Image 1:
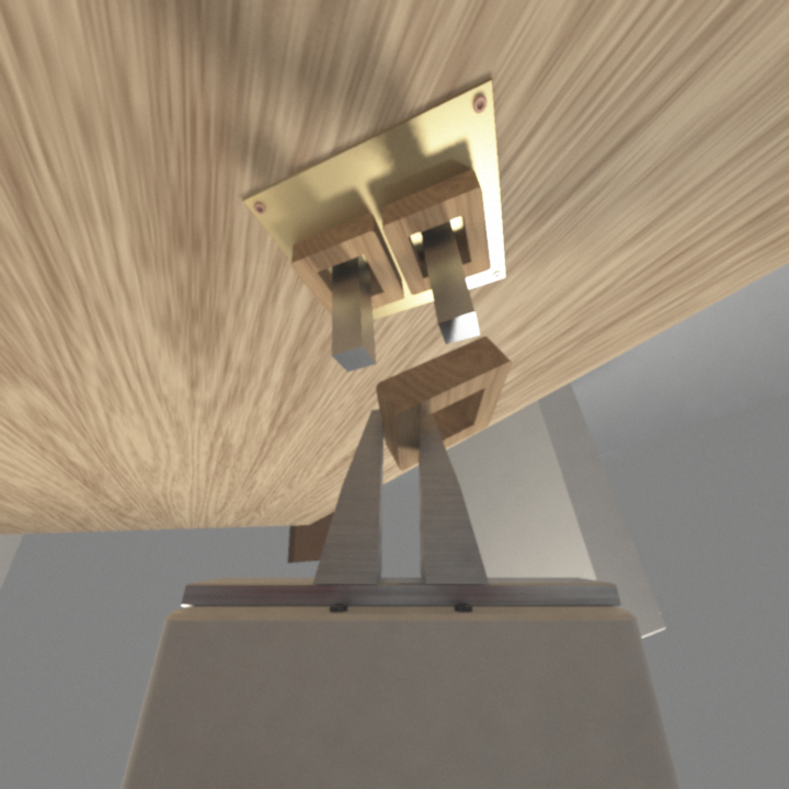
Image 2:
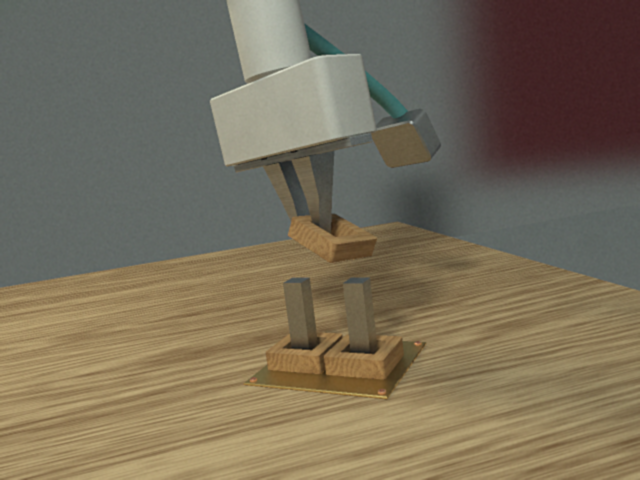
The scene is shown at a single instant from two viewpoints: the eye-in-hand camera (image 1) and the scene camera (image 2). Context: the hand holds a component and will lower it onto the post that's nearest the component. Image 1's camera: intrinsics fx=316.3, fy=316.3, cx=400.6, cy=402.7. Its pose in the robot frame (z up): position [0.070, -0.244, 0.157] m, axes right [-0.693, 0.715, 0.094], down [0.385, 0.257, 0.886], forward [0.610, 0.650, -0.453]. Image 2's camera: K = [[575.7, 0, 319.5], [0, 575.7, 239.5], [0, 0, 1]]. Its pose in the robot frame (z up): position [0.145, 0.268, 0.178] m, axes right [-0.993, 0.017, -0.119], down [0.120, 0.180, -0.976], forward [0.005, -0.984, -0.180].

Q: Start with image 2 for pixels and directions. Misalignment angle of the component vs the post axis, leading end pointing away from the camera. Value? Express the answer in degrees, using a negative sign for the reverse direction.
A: 11
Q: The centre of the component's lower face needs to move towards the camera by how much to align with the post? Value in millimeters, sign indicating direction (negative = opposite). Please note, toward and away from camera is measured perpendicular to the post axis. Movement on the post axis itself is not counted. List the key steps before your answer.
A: Image 2: leading end at (330, 245), post at (356, 280)
Image 1: leading end at (431, 395), post at (459, 329)
Let g be the gap along the axis, d the offset away from image 2's camera, and s the offset to the right in image 2
s ≈ -16.5 mm
In image 2 it looks 27.6 mm out along the axis: 0.97 g + 0.26 d + 0.01 s = 27.6
In image 1 it looks 23.3 mm out along the axis: 0.79 g - 0.55 d - 0.28 s = 23.3
Solving: g = 27.2 mm, d = 5.2 mm
Answer: 5.2
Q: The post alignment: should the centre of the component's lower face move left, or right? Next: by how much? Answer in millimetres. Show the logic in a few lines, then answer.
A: Leading end at (330, 245), post at (356, 280)
Gap along the axis ≈ 27.3 mm
Pushed straight on, it lands at (334, 281)
Its miss has a component of 22.1 px left
Scale that way ≈ 1.35 px/mm
Offset = 22.1 / 1.35 = 16.4 mm
Answer: right, 16.4 mm
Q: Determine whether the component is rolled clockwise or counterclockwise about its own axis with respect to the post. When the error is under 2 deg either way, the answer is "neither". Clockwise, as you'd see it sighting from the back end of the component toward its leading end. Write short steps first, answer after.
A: Across its leading end, its midline runs from (308, 232) to (352, 259)
Matched to the post, that would run from (302, 234) to (358, 257)
So it's rolled about 19° clockwise
Answer: clockwise
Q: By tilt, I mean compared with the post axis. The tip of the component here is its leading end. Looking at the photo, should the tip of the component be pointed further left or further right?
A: It should be pointed further right.
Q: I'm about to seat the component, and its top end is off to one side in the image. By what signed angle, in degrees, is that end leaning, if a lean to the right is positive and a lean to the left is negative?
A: 21°
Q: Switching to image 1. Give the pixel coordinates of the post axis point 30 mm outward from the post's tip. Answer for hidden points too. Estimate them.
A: (472, 388)
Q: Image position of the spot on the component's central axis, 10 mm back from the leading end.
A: (444, 413)
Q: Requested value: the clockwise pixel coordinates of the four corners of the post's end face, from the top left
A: (437, 323), (474, 312), (479, 334), (445, 344)
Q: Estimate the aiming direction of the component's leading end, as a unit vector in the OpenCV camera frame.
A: [-0.47, -0.72, 0.51]
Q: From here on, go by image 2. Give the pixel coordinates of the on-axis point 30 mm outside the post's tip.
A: (352, 240)
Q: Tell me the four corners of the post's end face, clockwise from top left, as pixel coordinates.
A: (342, 283), (350, 277), (370, 277), (362, 283)
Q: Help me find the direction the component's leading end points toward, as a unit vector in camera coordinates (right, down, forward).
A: [-0.25, 0.90, 0.35]
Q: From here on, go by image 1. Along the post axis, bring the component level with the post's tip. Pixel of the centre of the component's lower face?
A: (423, 343)
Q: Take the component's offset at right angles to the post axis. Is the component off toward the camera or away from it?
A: away
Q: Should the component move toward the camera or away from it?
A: toward
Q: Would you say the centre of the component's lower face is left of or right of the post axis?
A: left
